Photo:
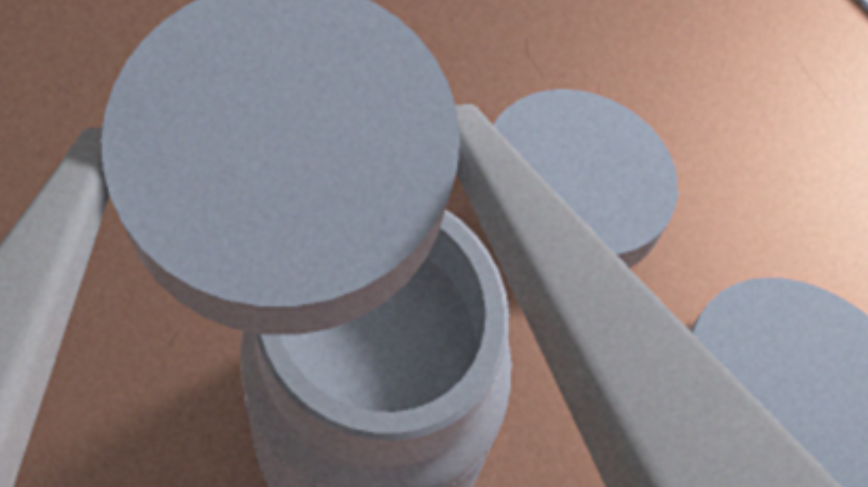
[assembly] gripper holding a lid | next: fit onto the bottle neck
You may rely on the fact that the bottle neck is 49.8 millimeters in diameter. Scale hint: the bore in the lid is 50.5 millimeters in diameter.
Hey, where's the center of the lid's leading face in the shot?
(282, 164)
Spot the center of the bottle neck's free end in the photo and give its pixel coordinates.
(379, 300)
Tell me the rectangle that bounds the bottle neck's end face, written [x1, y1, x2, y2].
[257, 191, 504, 431]
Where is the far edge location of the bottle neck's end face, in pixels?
(378, 190)
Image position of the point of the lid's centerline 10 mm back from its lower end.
(280, 137)
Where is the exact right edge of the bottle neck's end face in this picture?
(503, 307)
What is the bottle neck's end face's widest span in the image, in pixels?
252 px
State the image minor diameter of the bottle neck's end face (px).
236 px
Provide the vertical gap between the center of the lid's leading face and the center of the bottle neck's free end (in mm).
46 mm
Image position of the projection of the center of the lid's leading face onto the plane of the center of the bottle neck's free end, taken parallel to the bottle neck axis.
(289, 285)
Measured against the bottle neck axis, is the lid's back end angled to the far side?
No
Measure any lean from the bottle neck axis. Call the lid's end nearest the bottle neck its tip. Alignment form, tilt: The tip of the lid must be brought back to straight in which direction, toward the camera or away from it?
The tip must be brought back 6° toward the camera.
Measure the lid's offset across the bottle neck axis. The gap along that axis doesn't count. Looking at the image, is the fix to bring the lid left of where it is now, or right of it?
The fix is to bring it right.
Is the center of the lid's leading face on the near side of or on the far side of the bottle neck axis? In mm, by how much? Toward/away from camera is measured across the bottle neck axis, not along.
Far side, 2 mm
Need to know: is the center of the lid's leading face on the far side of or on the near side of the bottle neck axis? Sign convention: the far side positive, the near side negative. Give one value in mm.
+2
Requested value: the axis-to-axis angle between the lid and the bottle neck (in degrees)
6 degrees
